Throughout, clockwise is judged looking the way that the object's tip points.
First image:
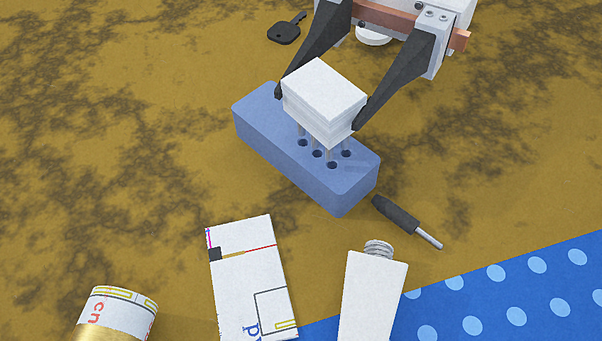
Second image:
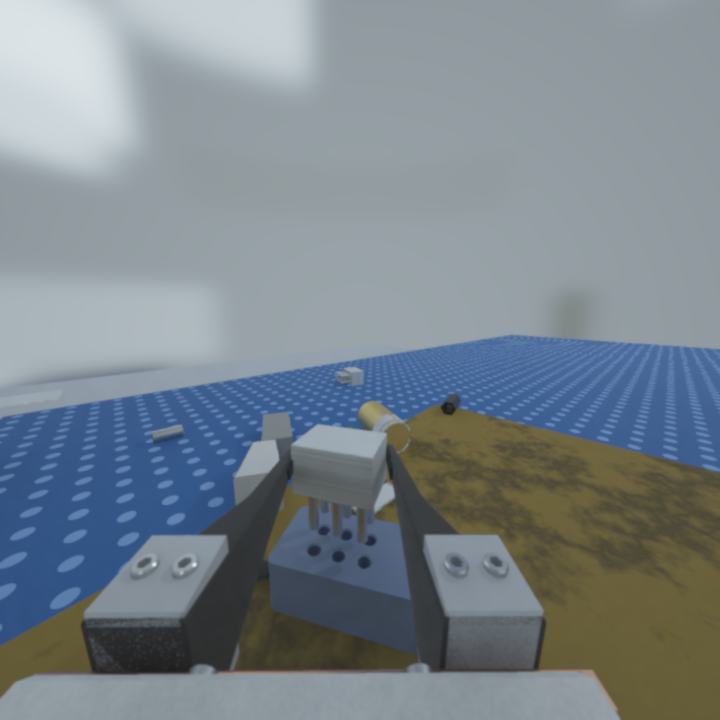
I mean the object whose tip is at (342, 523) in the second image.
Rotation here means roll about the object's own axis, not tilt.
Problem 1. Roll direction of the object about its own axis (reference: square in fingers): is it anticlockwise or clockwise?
Clockwise

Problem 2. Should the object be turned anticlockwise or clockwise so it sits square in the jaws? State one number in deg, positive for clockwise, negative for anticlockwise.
-19
